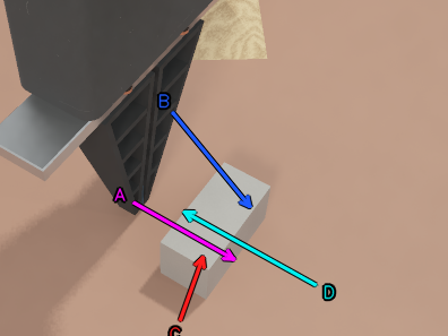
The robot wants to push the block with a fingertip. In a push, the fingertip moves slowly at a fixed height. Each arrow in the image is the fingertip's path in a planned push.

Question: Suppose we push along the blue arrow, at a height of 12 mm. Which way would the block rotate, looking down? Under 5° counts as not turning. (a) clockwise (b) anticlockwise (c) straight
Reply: a
